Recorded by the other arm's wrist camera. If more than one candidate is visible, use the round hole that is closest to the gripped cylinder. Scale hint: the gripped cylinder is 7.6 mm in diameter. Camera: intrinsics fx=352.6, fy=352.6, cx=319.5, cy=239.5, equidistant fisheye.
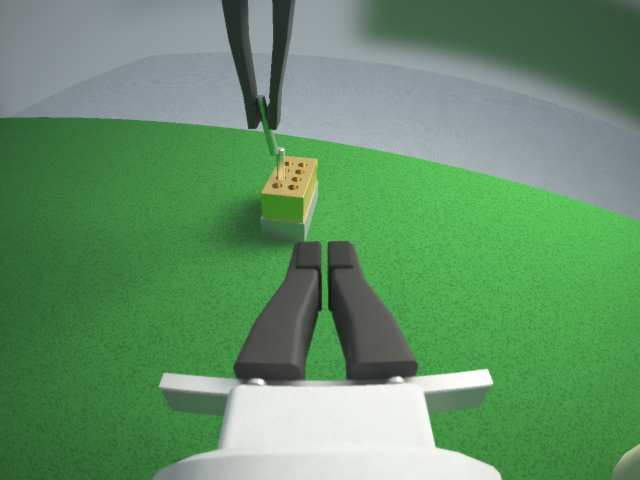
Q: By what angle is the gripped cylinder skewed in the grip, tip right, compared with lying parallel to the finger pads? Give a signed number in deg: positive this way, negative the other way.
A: 8

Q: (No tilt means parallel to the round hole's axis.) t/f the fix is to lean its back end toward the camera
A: false

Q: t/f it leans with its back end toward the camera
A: true

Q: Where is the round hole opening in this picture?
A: (276, 185)

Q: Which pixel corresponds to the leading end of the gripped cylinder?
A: (274, 154)

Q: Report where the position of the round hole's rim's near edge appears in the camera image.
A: (277, 188)

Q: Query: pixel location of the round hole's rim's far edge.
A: (276, 183)

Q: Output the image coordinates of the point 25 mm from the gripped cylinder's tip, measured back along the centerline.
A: (268, 129)

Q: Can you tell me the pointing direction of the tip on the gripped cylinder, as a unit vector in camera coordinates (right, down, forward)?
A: [0.13, 0.65, 0.75]

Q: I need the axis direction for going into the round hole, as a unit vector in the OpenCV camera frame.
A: [-0.03, 0.77, 0.64]

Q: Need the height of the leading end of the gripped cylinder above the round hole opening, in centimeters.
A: 2.96

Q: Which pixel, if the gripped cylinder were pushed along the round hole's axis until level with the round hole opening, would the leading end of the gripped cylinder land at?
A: (275, 183)

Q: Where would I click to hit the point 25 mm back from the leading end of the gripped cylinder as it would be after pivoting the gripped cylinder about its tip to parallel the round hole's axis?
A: (273, 127)

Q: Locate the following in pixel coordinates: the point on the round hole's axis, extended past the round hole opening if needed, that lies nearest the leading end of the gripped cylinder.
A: (275, 156)
